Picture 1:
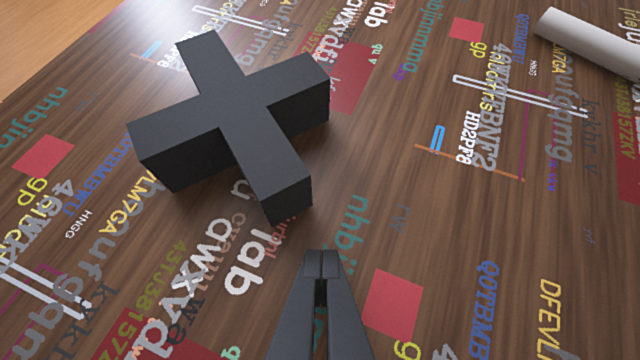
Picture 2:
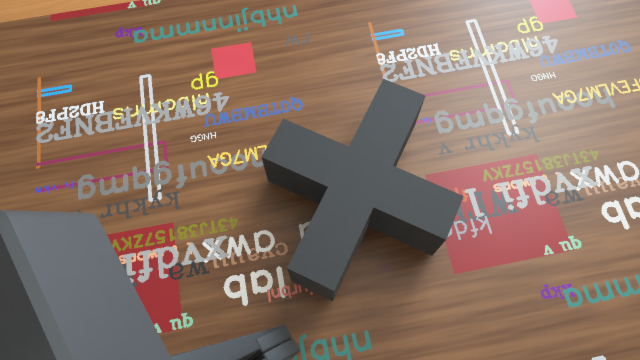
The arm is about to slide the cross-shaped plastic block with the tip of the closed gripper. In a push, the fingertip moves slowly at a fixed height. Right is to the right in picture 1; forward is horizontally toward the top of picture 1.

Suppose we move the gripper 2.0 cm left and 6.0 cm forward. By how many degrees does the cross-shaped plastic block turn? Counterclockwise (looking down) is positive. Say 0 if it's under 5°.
13

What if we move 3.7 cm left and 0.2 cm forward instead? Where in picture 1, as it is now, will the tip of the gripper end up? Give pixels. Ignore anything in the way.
[231, 256]

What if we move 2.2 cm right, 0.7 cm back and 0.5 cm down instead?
[373, 281]
